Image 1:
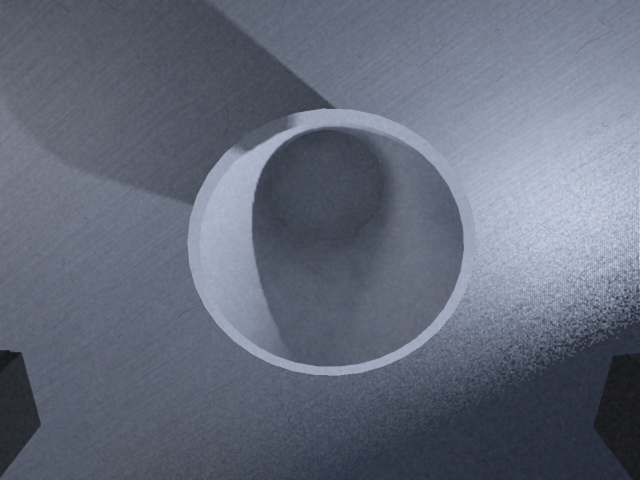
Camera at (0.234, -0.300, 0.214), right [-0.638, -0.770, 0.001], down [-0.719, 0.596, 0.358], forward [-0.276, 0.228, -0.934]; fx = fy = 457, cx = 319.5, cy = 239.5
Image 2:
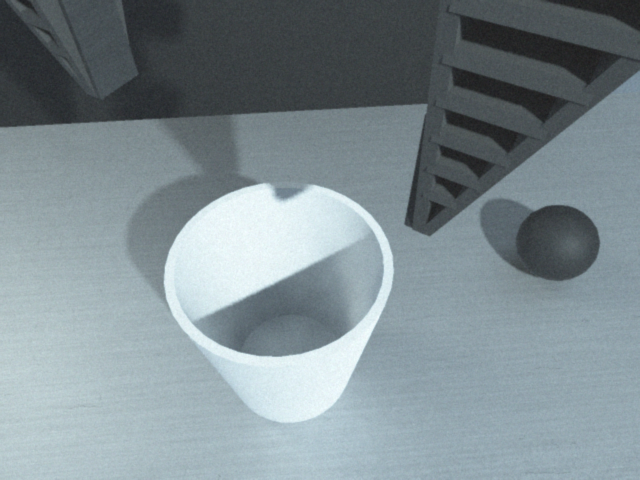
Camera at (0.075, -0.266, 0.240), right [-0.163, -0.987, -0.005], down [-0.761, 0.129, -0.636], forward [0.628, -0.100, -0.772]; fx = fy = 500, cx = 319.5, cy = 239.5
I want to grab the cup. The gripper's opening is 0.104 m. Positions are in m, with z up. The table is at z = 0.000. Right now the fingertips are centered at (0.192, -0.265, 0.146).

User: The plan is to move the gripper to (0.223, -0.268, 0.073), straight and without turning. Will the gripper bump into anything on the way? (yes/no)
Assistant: yes

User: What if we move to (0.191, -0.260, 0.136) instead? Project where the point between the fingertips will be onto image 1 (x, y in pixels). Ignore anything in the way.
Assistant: (305, 374)

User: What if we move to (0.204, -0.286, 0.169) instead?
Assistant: (392, 359)

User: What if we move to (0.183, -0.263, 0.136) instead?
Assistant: (340, 388)

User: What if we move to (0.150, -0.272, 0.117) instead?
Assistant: (442, 400)

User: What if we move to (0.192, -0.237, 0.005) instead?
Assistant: (275, 226)
